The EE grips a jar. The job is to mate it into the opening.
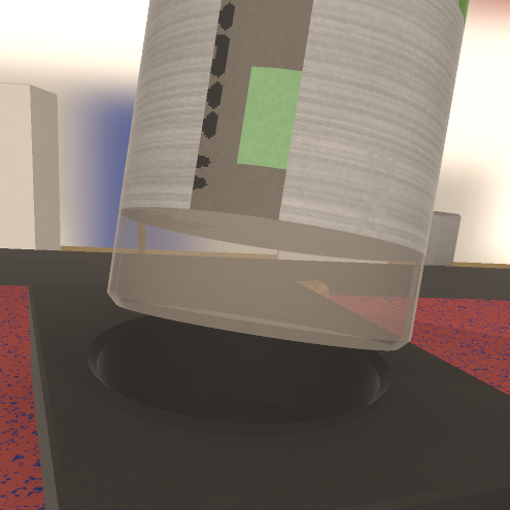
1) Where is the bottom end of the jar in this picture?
(255, 324)

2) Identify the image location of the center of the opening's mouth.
(238, 352)

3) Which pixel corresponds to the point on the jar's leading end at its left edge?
(120, 302)

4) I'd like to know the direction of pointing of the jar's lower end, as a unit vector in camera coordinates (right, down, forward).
[-0.15, 0.99, 0.04]

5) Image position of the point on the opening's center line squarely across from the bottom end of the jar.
(241, 311)

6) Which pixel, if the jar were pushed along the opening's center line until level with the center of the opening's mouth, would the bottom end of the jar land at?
(251, 367)

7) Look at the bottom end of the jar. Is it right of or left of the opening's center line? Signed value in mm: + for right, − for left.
+3.0

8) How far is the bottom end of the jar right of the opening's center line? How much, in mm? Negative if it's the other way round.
+3.0

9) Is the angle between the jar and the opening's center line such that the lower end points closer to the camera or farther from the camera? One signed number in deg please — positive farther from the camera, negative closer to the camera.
-14

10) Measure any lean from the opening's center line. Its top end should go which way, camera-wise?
Toward the camera.

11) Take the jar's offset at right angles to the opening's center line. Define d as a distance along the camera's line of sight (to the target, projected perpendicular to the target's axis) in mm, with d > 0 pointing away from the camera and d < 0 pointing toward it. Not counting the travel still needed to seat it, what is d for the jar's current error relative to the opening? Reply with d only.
-7.8

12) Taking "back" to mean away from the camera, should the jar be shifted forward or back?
back

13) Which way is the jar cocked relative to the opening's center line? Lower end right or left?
left

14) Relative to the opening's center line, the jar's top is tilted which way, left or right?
right
